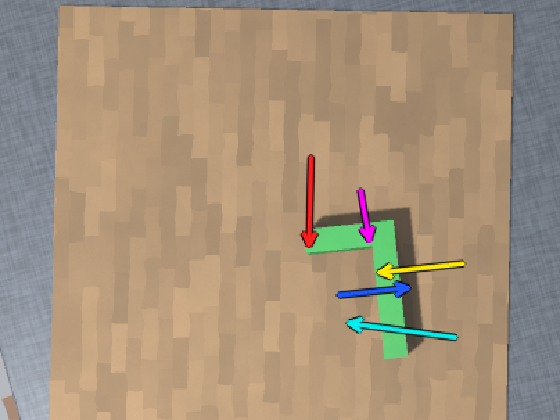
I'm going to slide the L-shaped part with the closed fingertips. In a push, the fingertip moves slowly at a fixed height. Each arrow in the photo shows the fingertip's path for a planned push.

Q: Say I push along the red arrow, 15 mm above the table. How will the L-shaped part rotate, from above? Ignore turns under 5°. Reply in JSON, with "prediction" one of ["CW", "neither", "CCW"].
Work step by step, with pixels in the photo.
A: The push goes from (311, 157) to (309, 244).
In the photo, it goes mostly down.
The center of mass is at (372, 273).
The push's line passes left of the center of mass.
Pushing down, left of the center of mass, turns it counterclockwise.
Answer: {"prediction": "CCW"}
